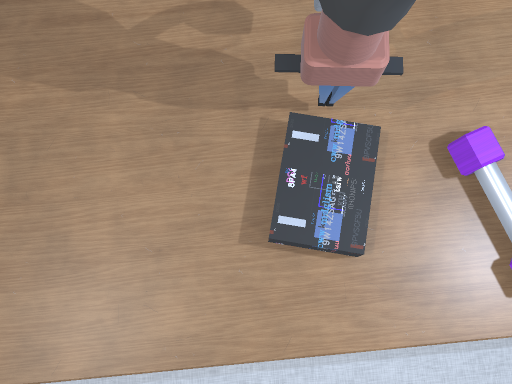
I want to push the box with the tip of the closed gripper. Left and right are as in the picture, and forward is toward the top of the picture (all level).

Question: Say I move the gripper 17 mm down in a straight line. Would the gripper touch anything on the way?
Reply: No
